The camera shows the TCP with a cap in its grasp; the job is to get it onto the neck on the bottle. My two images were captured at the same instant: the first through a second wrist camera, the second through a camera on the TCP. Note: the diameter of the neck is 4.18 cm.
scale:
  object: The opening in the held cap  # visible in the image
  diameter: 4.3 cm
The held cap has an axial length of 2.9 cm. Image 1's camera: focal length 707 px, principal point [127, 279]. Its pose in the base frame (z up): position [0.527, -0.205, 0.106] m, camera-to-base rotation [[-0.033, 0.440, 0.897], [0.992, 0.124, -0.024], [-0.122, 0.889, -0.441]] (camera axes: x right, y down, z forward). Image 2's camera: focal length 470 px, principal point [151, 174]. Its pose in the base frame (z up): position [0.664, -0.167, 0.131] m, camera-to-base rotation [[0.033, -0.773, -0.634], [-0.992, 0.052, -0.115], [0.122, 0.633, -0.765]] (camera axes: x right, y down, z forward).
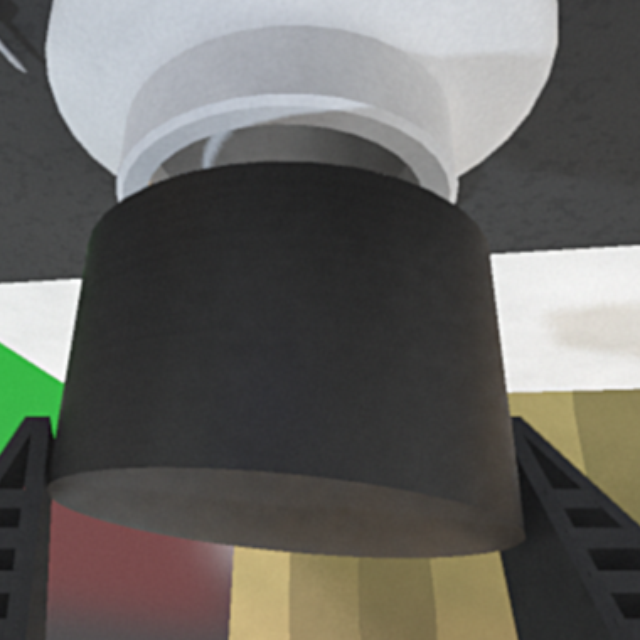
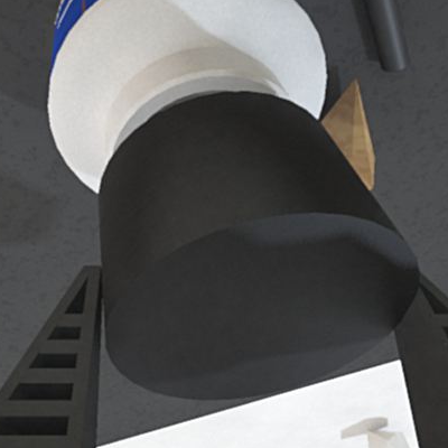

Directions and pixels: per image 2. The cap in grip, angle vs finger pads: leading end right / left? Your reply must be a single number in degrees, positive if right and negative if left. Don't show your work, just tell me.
-7
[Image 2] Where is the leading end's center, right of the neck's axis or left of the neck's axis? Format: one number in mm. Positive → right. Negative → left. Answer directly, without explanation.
-0.2
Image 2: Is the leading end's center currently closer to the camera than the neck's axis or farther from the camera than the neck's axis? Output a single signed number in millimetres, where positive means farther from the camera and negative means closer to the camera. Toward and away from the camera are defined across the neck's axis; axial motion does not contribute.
0.6
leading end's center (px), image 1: [276, 274]
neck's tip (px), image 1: [278, 210]
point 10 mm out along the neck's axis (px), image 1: [275, 280]
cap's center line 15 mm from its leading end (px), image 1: [273, 394]
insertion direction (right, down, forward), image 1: [0.12, -0.89, 0.44]
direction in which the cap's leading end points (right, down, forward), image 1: [0.12, -0.89, 0.44]
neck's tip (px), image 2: [207, 162]
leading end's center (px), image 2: [217, 195]
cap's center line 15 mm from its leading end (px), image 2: [237, 254]
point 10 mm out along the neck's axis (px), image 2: [218, 194]
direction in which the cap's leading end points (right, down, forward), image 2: [-0.12, -0.64, 0.76]
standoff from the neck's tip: 9.5 mm
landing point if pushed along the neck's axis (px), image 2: [207, 164]
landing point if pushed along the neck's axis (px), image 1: [278, 208]
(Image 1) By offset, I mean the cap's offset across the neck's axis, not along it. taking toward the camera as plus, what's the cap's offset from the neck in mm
+0.6 mm
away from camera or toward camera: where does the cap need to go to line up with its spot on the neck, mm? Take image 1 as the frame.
away from camera, 0.6 mm
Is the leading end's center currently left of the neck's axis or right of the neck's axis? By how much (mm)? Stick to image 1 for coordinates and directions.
0.1 mm right
